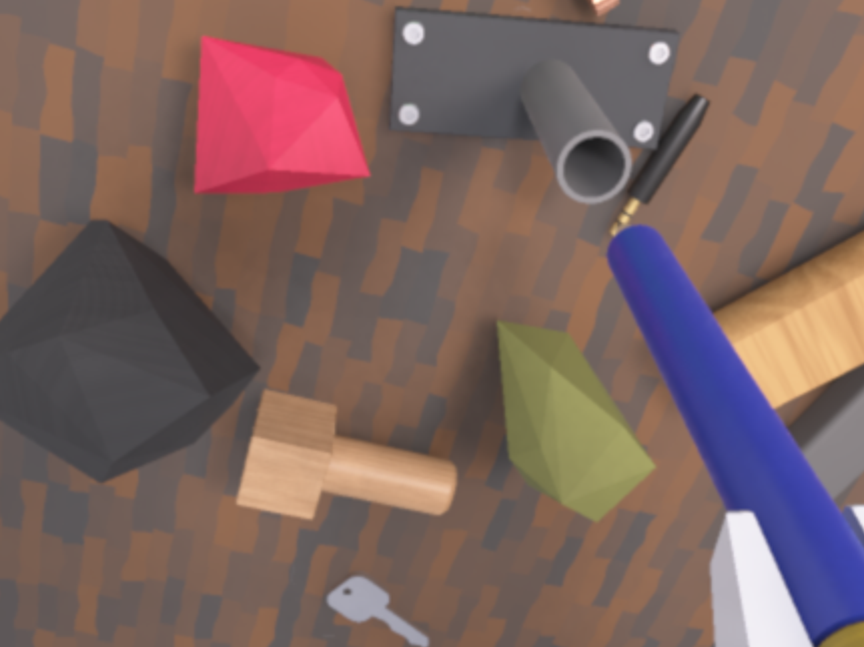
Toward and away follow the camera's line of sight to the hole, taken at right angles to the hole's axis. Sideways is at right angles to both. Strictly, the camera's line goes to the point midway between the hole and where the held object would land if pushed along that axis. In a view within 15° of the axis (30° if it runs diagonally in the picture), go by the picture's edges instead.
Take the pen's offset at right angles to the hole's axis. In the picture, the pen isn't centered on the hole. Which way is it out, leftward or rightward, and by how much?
Leftward, 1.1 mm

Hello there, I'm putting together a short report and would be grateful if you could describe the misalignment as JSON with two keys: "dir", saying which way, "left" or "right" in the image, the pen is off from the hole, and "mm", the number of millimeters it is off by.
{"dir": "left", "mm": 1.1}

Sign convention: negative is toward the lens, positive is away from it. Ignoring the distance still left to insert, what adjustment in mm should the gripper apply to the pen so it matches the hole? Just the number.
5.0

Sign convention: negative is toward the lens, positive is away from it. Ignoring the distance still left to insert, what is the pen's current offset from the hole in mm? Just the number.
-5.0

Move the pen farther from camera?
Yes
